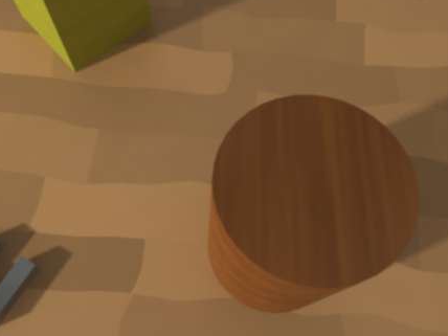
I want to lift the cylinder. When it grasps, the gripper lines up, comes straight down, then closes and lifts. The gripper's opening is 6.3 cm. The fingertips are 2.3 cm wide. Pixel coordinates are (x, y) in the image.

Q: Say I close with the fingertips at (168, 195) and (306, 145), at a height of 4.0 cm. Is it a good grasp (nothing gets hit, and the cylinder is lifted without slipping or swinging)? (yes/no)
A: no
